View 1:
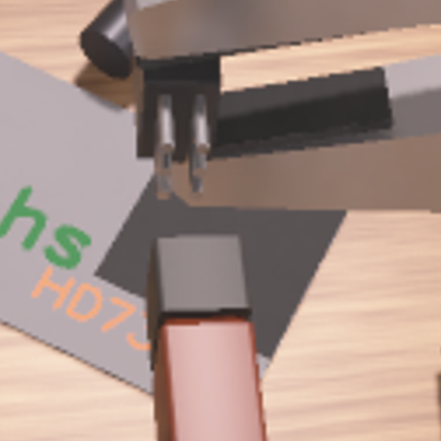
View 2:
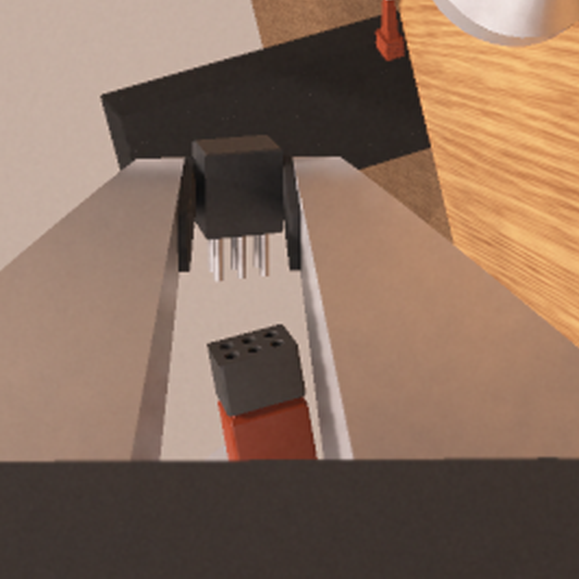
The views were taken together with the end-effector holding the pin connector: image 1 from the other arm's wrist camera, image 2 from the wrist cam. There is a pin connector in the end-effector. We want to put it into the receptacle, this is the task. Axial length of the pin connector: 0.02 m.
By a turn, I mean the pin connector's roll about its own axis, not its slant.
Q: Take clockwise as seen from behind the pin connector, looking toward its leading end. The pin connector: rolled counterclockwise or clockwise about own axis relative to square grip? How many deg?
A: Counterclockwise, 14.2°
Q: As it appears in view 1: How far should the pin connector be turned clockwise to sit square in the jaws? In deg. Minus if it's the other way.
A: -14.2
